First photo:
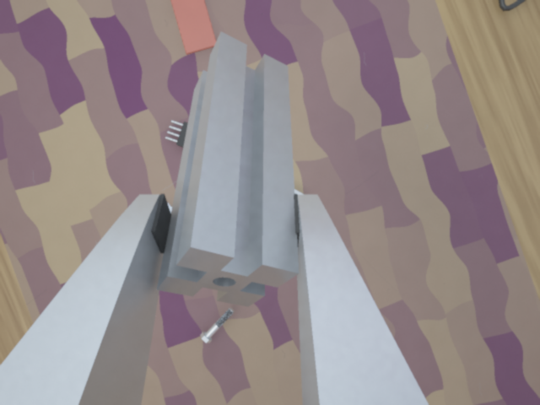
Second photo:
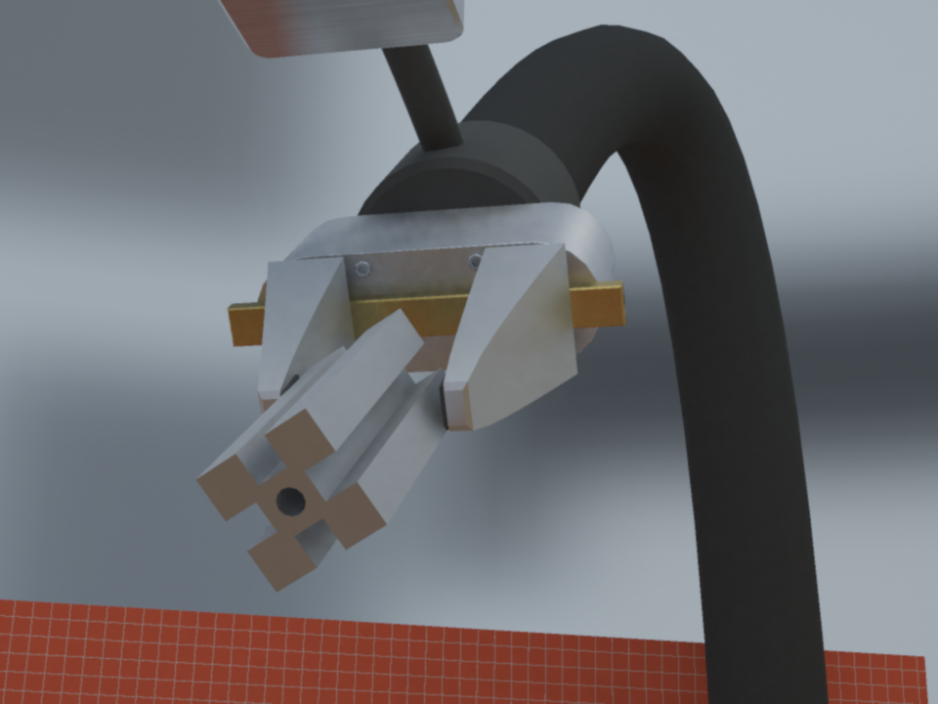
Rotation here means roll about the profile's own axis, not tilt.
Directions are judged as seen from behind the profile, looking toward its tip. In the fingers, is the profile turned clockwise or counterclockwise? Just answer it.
clockwise
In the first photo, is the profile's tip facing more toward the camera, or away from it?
away
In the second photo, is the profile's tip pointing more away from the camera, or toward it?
toward
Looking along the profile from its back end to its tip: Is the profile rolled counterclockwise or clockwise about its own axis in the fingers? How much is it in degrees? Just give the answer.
29° clockwise
